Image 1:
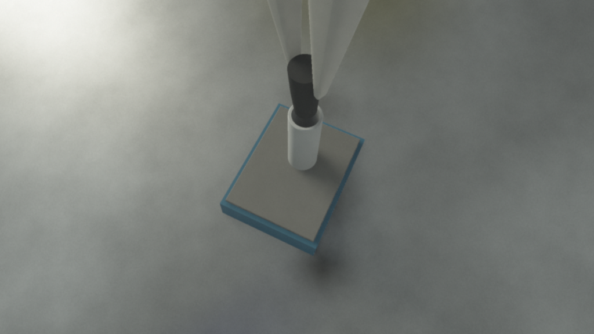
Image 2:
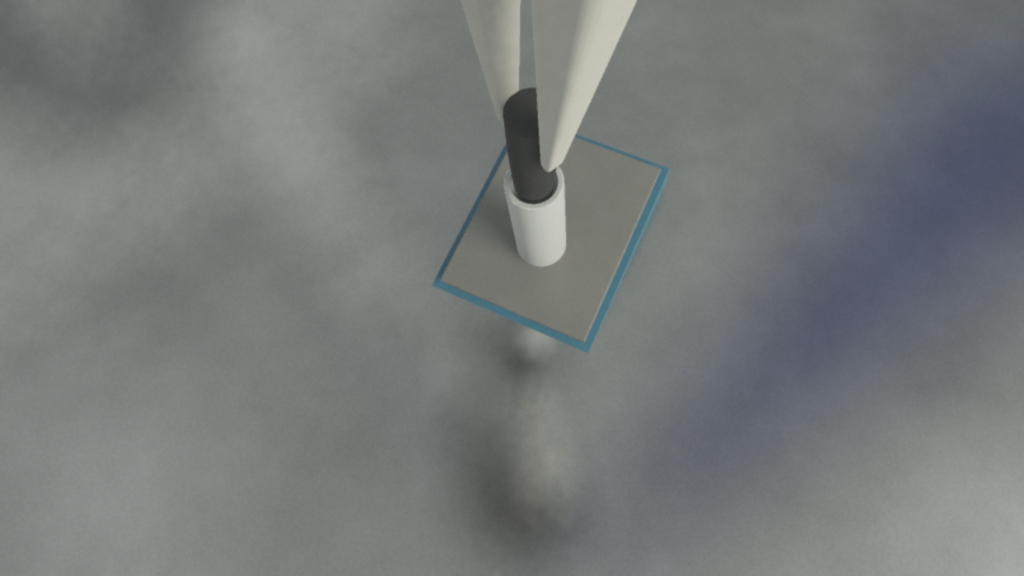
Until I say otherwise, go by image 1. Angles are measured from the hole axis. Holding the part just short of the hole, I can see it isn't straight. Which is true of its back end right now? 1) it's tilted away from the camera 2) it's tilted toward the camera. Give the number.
2
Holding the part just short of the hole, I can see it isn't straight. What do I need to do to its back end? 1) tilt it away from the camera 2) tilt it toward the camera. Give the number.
1
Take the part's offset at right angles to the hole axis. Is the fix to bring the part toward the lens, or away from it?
Toward the lens, 1.8 mm.
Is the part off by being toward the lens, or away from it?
Away from the lens, 1.8 mm.
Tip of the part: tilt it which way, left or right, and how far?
3° to the left
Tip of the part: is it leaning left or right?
Right.
